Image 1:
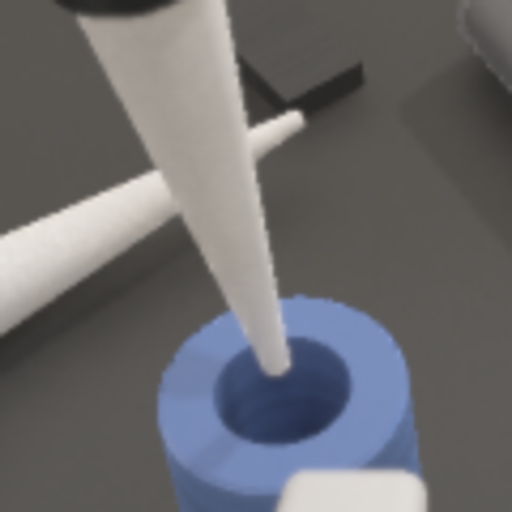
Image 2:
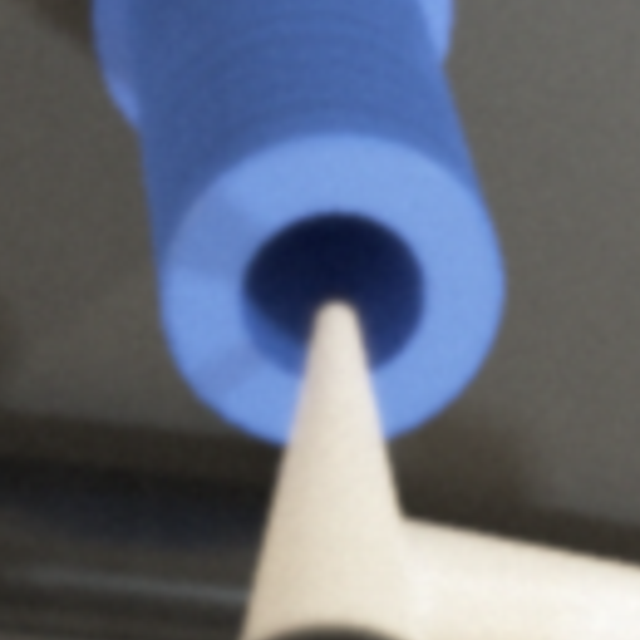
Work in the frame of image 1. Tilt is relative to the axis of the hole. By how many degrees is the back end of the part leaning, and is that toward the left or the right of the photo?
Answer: 5°, toward the left.
